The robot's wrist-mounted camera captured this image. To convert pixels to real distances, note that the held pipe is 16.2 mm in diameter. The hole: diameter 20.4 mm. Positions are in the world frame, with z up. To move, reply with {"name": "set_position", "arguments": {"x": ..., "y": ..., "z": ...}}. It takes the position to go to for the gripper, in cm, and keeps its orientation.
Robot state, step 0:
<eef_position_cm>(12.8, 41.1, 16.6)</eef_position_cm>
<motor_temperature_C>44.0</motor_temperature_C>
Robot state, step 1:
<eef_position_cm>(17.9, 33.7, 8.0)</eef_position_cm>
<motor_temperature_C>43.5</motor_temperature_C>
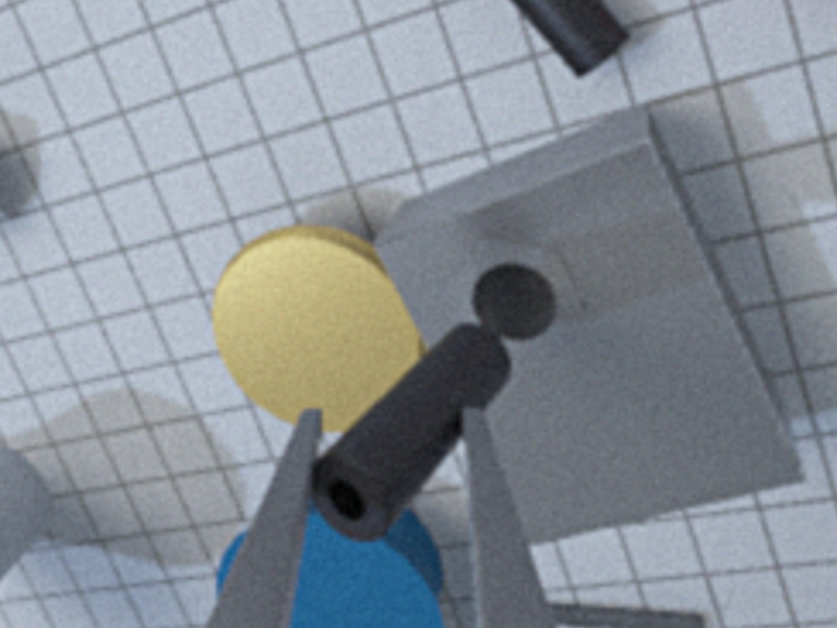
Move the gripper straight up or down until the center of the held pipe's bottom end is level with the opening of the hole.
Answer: {"name": "set_position", "arguments": {"x": 17.9, "y": 33.7, "z": 5.7}}
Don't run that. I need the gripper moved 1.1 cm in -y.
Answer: {"name": "set_position", "arguments": {"x": 17.9, "y": 32.6, "z": 8.0}}
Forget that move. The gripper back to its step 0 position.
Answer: {"name": "set_position", "arguments": {"x": 12.8, "y": 41.1, "z": 16.6}}
